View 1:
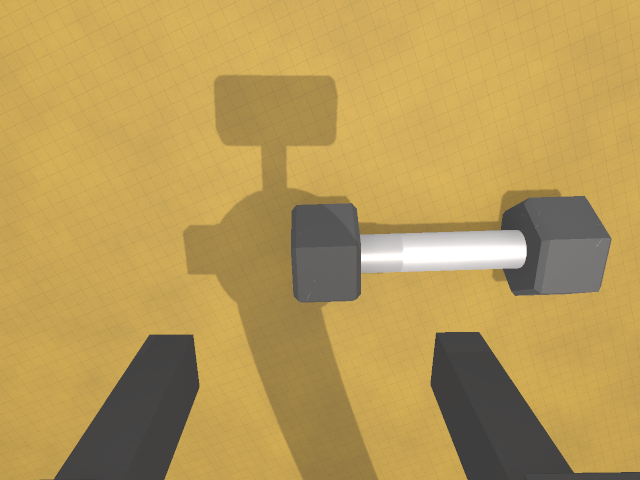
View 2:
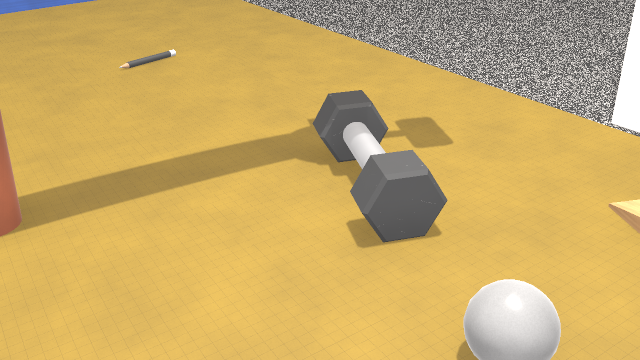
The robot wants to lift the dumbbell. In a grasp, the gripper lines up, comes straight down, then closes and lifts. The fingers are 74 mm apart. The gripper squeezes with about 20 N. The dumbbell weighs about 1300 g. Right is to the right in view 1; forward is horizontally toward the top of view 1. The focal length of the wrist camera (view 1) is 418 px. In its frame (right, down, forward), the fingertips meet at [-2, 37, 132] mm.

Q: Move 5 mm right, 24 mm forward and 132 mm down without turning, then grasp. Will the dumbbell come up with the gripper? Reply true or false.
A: false

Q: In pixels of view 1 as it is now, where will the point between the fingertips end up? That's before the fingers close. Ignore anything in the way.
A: [322, 188]

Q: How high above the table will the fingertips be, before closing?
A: 26 mm
